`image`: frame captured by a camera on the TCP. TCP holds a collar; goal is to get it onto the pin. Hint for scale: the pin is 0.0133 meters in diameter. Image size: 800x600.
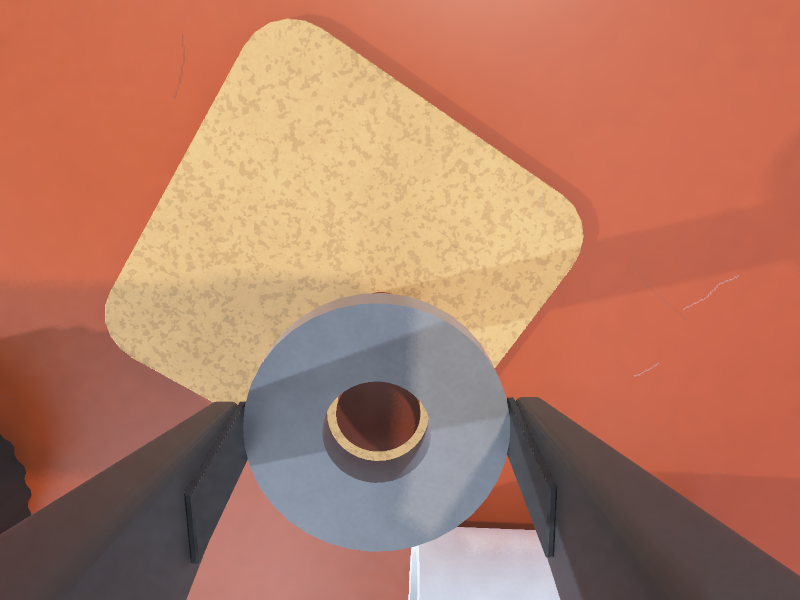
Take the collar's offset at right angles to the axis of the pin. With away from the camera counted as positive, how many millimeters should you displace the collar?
3.1 mm

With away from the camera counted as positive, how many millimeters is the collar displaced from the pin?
-3.1 mm

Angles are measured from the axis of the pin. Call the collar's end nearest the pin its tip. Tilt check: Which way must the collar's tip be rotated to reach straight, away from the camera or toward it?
The tip must be rotated 5.3° toward the camera.

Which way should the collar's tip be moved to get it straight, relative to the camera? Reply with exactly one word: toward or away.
toward

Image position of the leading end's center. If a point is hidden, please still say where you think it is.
[378, 414]

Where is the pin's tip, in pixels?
[378, 414]

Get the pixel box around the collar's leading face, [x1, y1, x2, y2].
[254, 293, 502, 525]

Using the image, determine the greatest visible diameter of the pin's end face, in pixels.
84 px

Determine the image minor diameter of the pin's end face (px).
75 px

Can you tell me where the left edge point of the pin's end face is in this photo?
[336, 413]

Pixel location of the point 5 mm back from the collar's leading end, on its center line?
[377, 428]

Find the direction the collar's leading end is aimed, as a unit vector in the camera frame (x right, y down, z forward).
[-0.01, -0.22, 0.97]

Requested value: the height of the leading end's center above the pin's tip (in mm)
5.5 mm

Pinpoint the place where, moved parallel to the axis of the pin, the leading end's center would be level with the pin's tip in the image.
[378, 397]

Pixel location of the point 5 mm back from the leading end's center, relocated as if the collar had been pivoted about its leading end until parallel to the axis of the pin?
[377, 431]
